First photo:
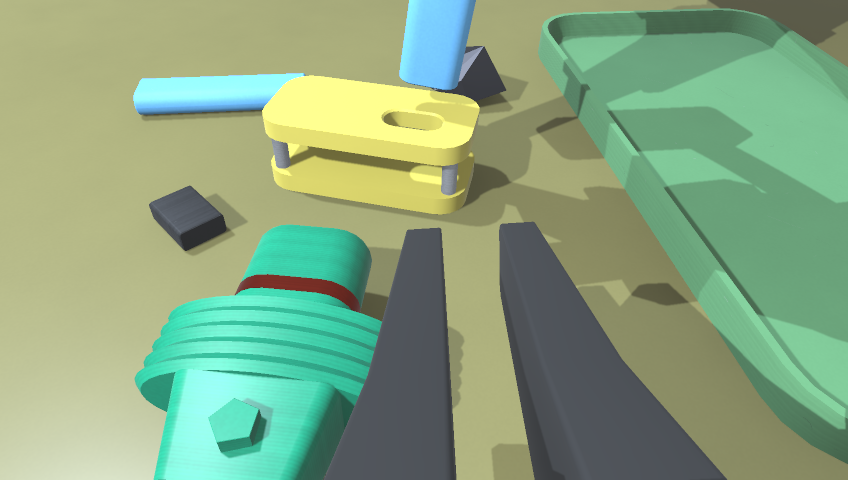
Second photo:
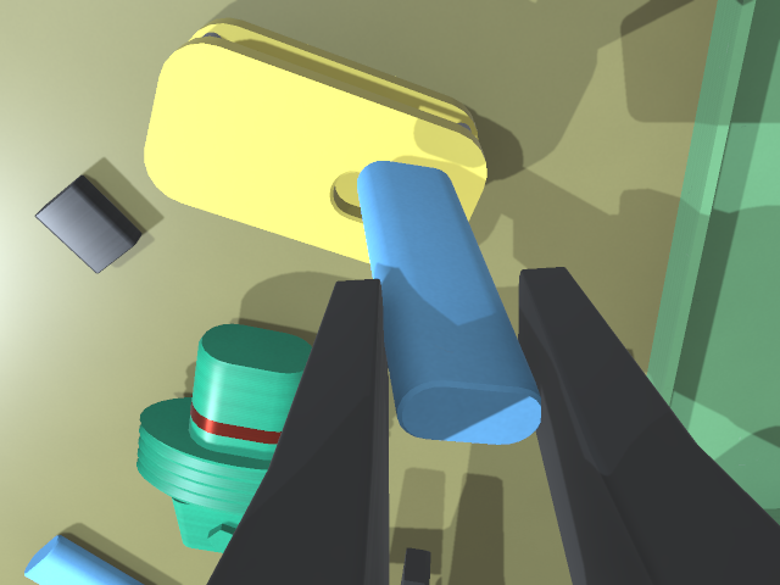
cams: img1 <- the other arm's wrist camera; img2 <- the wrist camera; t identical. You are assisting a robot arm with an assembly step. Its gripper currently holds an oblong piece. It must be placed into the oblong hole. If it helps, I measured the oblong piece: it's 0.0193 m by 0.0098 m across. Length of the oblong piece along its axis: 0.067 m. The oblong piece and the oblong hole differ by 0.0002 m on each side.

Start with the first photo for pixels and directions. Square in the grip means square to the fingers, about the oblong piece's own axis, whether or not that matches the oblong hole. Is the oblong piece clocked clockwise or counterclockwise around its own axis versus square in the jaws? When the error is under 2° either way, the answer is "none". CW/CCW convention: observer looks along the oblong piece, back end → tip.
clockwise
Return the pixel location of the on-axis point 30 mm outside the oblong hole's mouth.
(414, 28)
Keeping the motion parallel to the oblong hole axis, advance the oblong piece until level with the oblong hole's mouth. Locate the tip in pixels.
(427, 106)
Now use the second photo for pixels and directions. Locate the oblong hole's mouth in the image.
(377, 202)
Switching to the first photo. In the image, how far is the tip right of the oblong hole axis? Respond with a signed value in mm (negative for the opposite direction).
4.7
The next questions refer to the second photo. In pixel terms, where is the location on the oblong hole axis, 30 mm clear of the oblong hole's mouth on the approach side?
(373, 269)
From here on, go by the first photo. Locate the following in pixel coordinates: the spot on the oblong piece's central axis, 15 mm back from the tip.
(436, 36)
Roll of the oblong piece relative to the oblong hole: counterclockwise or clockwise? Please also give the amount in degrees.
8° counterclockwise
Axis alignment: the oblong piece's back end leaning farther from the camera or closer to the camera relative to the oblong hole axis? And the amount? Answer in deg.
2° closer
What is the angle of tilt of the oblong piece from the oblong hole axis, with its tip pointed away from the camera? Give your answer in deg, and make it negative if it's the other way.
2
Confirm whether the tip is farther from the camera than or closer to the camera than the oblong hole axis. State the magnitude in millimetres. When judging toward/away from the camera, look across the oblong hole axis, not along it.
8.4 mm farther
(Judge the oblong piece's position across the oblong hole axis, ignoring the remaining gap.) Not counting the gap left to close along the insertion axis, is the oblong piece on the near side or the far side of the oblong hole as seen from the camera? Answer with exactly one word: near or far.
far
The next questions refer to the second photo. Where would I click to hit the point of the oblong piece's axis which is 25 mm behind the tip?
(423, 249)
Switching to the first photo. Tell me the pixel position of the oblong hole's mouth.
(413, 119)
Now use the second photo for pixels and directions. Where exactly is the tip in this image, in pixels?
(404, 185)
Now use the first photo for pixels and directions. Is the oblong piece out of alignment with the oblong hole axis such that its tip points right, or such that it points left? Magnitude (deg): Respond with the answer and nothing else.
7° left
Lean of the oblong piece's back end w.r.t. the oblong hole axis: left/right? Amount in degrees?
7° right
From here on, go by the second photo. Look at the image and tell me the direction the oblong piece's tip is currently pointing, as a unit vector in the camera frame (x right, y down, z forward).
[-0.11, -0.55, 0.83]
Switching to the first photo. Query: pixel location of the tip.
(428, 80)
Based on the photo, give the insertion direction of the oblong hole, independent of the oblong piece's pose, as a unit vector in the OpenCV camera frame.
[-0.03, 0.74, 0.67]
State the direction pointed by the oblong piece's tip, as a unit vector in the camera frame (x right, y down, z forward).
[-0.15, 0.70, 0.69]
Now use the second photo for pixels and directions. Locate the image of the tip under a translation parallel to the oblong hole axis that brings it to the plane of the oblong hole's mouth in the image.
(404, 168)
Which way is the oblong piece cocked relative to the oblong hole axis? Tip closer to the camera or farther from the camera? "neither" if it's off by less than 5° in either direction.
neither
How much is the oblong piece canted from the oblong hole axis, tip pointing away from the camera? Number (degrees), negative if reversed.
-3
